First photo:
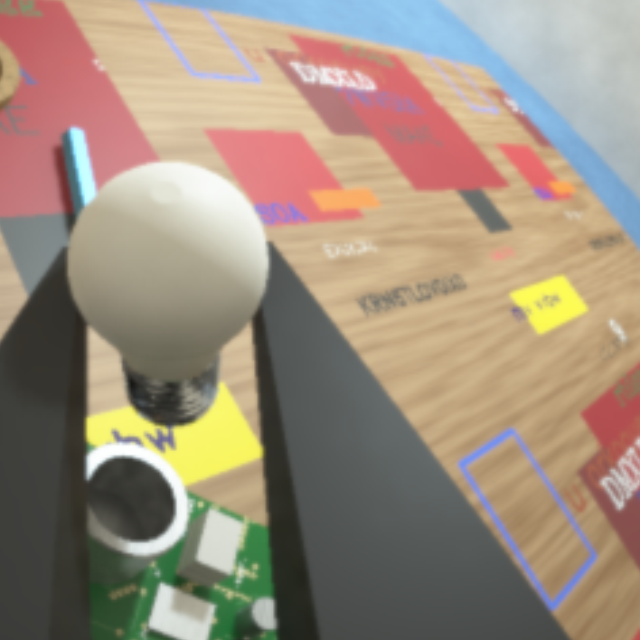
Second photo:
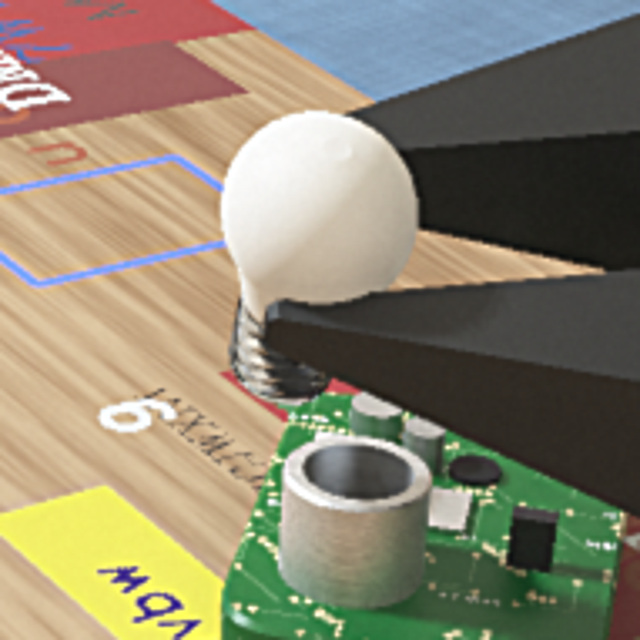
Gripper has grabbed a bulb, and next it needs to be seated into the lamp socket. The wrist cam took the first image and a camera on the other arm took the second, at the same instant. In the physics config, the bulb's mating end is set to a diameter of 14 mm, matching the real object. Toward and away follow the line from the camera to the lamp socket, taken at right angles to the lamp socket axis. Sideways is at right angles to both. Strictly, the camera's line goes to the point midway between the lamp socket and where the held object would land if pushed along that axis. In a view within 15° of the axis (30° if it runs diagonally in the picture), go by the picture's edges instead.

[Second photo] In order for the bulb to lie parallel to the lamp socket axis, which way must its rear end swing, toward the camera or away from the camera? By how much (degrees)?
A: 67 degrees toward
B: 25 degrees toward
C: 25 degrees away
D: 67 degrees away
C
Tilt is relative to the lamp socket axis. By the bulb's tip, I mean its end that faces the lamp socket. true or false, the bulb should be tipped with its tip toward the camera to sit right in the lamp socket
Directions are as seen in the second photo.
true
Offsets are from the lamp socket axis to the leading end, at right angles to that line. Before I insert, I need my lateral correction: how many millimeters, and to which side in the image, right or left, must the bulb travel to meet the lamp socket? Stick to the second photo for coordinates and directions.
10.9 mm, right
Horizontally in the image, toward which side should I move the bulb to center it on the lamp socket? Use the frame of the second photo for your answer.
The right.
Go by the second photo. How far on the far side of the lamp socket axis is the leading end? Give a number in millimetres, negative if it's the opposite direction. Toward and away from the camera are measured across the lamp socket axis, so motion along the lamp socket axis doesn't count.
-2.1
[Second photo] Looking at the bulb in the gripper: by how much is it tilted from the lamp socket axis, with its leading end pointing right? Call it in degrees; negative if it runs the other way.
-8
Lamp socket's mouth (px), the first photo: (132, 497)
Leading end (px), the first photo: (171, 388)
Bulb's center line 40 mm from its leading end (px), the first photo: (166, 193)
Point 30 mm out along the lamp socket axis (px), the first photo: (224, 404)
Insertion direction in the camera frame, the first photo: [-0.48, 0.64, 0.60]
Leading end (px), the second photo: (281, 363)
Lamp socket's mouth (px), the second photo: (358, 471)
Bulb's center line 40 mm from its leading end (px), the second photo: (337, 149)
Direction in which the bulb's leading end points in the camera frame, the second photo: [-0.26, 0.41, 0.87]
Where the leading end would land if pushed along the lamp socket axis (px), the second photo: (275, 472)
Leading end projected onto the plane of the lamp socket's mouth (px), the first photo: (131, 435)
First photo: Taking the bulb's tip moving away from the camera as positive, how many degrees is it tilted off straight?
19°
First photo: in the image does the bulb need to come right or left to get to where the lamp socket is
right
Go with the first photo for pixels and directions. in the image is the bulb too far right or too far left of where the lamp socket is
too far left
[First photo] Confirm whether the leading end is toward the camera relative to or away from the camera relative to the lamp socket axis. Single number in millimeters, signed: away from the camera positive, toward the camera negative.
8.8
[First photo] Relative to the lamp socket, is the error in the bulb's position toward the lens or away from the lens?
Away from the lens
